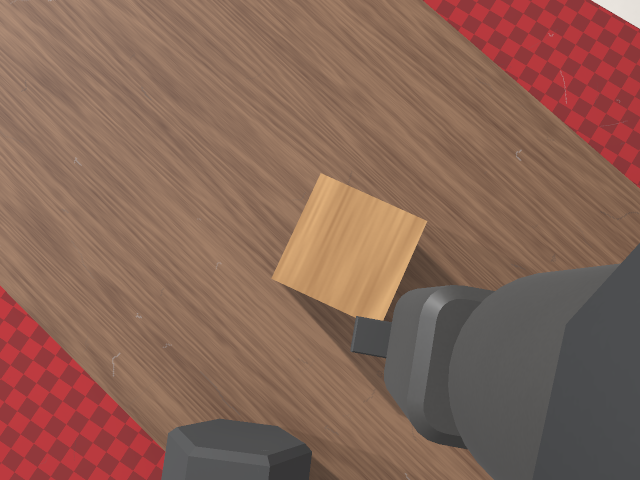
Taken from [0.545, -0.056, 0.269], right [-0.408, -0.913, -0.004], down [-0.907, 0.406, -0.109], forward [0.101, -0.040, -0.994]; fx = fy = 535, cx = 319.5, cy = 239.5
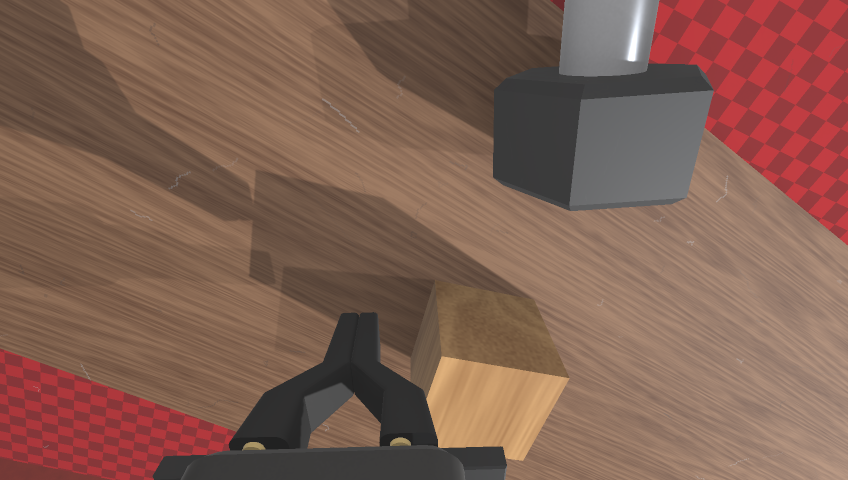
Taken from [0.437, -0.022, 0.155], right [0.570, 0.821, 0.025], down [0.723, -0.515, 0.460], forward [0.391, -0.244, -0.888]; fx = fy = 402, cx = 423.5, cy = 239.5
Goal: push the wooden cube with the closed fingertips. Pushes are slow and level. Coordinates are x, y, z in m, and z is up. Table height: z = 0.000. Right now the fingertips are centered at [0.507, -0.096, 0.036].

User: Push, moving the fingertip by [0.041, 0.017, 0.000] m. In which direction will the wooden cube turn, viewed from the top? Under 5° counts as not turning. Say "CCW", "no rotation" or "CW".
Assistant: no rotation

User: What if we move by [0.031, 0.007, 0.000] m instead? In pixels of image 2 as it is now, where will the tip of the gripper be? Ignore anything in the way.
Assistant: [422, 370]

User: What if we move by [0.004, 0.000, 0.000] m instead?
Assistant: [367, 337]

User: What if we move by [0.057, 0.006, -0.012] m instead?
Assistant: [453, 386]
